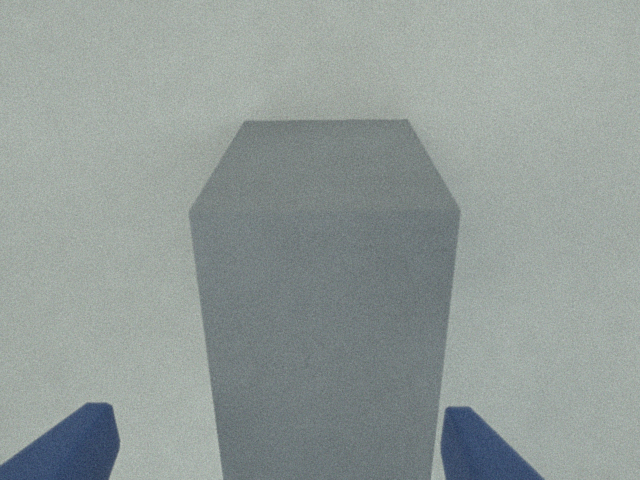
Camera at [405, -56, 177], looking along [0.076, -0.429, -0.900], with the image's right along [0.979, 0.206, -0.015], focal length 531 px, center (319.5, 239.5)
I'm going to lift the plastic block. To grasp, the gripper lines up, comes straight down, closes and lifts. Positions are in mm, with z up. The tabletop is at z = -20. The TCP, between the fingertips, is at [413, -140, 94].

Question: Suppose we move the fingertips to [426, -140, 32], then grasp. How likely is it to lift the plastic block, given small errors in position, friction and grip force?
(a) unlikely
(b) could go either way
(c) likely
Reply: b

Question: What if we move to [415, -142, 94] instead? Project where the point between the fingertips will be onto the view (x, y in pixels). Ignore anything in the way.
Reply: [287, 433]

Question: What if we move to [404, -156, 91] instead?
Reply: [230, 463]

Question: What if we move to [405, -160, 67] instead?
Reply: [245, 400]

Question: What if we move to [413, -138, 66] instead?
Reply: [289, 340]

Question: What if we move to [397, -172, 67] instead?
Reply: [209, 430]
